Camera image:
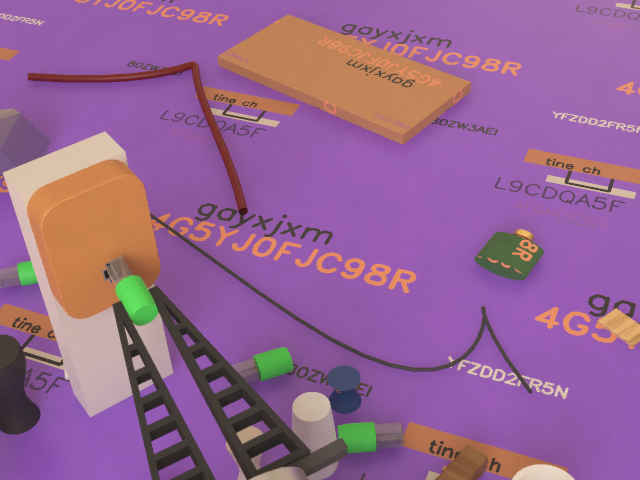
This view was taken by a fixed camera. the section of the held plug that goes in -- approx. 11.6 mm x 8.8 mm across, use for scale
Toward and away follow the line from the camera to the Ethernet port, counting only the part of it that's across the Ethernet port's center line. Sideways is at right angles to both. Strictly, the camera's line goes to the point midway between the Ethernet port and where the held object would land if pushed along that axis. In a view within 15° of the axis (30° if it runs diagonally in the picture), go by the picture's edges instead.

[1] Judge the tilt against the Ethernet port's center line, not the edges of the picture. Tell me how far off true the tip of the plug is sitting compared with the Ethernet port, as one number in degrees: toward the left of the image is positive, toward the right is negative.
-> -9°
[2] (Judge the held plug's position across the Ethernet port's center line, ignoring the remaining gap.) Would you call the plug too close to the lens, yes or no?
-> Yes
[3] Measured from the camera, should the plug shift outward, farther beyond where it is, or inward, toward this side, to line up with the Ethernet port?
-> Outward
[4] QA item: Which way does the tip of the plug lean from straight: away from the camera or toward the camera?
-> The tip leans 8° toward the camera.
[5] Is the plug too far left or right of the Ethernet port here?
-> right
